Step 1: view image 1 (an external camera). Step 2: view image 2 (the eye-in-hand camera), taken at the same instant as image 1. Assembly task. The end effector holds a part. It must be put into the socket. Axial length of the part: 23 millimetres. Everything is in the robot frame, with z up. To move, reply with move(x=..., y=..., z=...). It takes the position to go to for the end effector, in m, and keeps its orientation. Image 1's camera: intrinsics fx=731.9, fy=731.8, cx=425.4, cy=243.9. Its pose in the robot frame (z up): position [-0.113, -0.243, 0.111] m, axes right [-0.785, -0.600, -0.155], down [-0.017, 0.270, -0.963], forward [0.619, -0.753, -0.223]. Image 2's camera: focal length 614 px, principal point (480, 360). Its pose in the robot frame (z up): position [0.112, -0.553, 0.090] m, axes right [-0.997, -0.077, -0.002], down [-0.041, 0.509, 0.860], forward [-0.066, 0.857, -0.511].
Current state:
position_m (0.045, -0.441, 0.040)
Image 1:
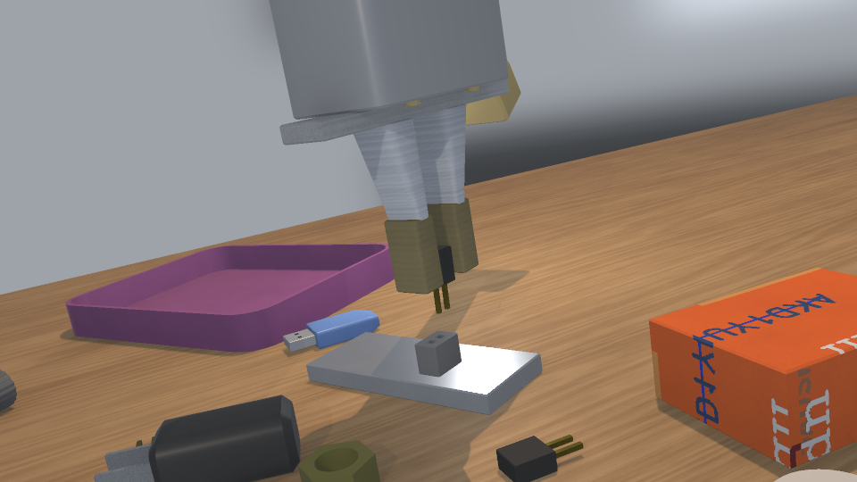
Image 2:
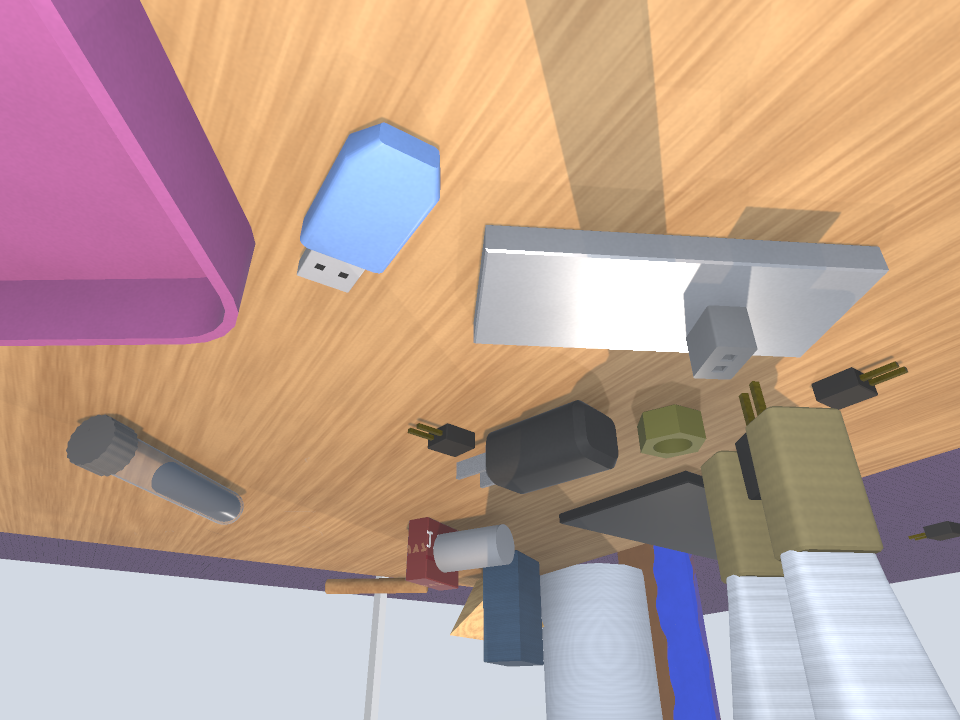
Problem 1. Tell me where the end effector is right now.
(0.045, -0.441, 0.040)
